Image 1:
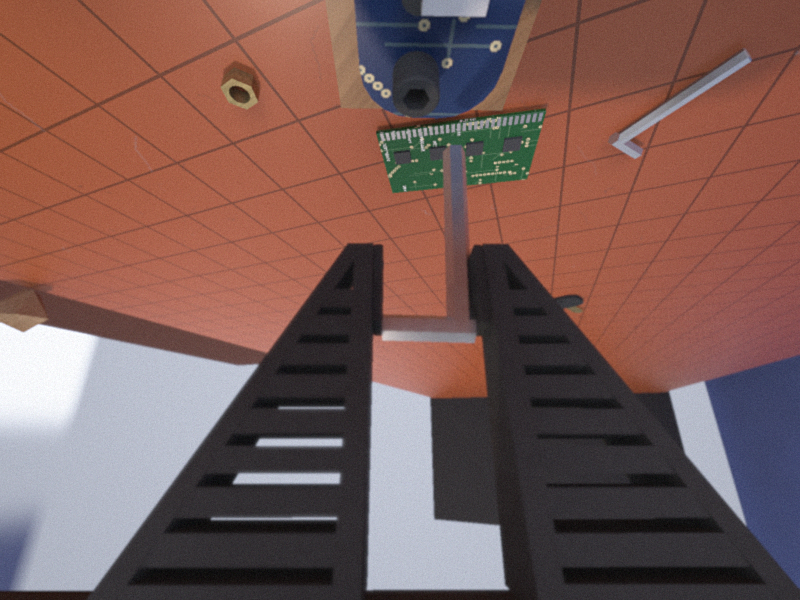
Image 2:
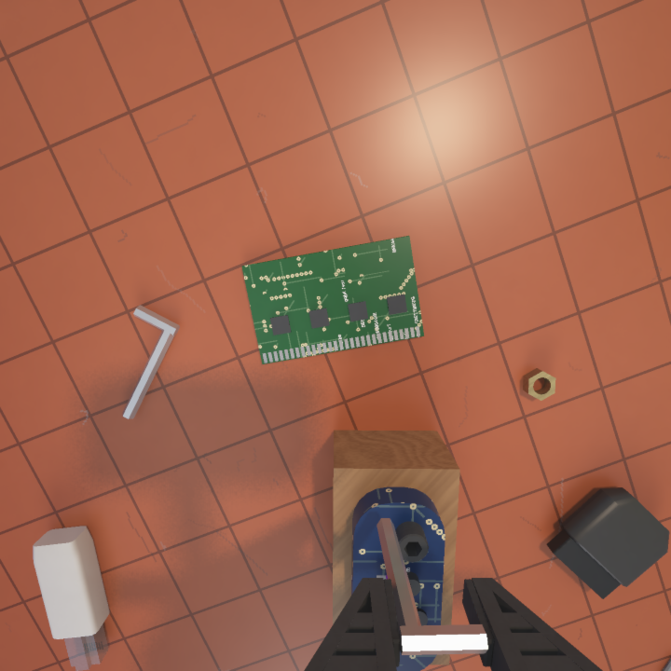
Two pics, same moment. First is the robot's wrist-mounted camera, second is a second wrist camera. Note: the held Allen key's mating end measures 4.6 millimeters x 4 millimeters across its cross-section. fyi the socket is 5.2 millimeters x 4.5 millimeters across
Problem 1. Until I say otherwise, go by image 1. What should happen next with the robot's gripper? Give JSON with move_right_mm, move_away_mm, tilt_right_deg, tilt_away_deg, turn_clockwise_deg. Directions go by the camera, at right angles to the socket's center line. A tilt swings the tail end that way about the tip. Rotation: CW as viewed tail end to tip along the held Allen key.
{"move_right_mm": -6.7, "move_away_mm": -10.6, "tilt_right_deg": 2, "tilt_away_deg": -1, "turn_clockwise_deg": 0}
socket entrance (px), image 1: (416, 99)
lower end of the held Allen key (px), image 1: (453, 151)
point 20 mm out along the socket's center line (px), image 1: (418, 190)
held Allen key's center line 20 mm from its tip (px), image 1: (456, 236)
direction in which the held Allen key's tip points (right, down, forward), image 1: [0.03, -0.94, 0.33]
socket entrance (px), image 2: (413, 549)
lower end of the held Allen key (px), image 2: (385, 524)
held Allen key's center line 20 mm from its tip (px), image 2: (397, 574)
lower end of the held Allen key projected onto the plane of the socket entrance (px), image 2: (383, 518)
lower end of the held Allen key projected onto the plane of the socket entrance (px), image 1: (453, 139)
